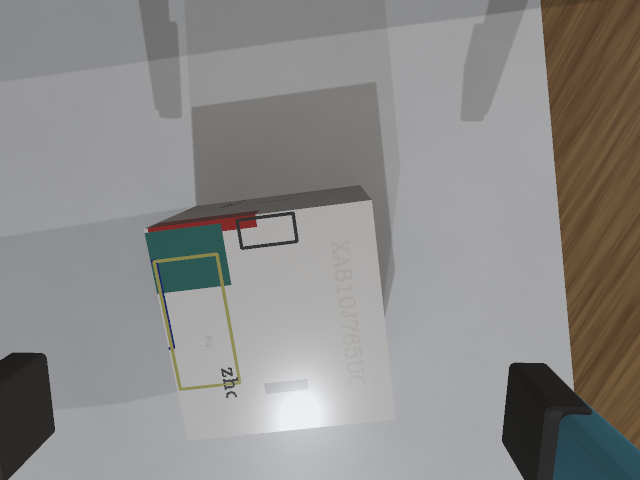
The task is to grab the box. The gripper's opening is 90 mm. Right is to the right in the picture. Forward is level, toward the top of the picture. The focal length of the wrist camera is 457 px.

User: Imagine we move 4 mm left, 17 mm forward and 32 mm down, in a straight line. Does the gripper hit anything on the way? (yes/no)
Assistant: no
